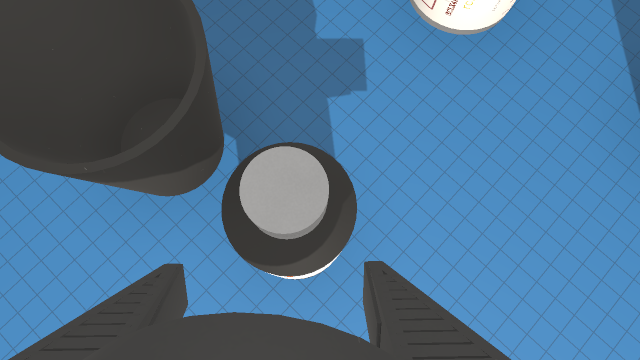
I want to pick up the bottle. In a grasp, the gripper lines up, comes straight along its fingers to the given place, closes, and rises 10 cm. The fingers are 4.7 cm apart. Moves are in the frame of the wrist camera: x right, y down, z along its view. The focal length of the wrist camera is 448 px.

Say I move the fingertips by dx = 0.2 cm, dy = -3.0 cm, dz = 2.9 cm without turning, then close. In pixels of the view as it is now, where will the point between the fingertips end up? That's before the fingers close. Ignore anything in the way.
(289, 172)

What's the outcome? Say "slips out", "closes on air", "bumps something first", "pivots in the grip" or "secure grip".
secure grip

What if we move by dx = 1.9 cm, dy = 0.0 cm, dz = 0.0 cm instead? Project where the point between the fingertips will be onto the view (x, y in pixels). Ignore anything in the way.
(344, 282)
